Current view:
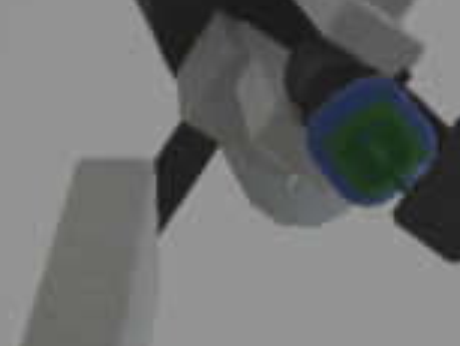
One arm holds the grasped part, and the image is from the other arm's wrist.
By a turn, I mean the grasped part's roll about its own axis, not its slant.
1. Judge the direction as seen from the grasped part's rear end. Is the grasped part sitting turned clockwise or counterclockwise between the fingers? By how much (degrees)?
Counterclockwise, 19 degrees
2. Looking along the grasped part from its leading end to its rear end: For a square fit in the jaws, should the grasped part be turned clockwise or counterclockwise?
Counterclockwise
